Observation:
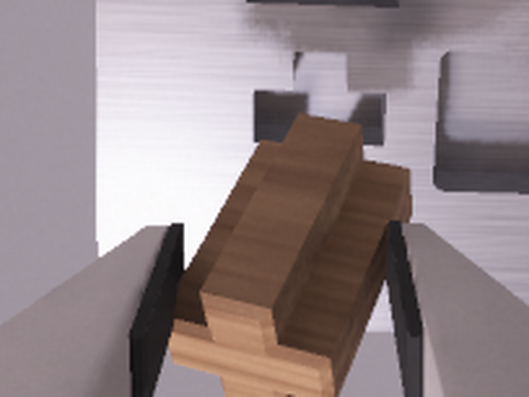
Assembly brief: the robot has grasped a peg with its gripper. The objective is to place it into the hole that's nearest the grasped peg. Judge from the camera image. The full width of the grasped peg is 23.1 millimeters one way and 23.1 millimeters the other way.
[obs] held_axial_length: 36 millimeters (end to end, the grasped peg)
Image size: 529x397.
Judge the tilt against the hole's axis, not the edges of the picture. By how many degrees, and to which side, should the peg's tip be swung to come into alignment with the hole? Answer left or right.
21.3 degrees, left
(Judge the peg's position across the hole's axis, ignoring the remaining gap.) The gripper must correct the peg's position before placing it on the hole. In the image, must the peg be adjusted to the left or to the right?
To the left
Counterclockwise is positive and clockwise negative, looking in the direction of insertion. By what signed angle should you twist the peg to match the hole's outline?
-2.2°
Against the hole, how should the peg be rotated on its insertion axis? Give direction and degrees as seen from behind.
Clockwise 2.2°
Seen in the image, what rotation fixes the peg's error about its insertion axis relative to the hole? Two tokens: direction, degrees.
clockwise 2.2
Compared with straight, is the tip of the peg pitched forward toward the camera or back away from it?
The tip is pitched forward toward the camera.
